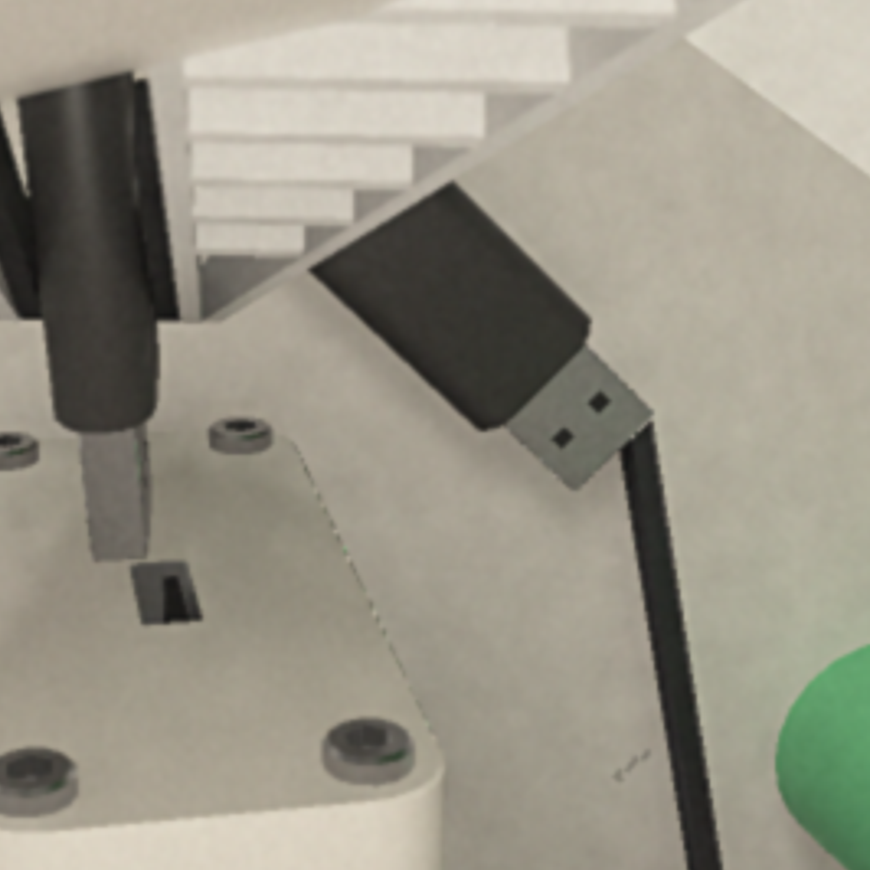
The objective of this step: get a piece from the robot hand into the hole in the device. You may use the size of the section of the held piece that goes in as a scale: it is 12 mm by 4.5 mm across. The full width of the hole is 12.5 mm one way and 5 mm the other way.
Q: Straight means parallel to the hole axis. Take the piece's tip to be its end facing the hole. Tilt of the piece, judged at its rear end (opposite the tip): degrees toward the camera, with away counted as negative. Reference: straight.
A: 5°
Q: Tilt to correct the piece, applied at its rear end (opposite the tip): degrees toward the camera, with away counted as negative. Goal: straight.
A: -5°
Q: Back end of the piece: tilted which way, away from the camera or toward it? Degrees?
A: Toward the camera, 5°
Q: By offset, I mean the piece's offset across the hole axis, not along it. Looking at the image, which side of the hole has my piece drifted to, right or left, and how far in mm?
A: Left, 3.2 mm
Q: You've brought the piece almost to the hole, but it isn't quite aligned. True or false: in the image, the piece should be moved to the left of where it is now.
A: False
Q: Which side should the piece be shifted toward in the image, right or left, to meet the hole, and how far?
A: Right, 3.2 mm
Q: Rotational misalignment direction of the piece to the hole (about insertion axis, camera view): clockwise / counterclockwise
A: clockwise
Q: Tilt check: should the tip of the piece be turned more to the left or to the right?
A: left
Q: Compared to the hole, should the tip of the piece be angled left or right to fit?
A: Left.
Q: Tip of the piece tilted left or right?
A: Right
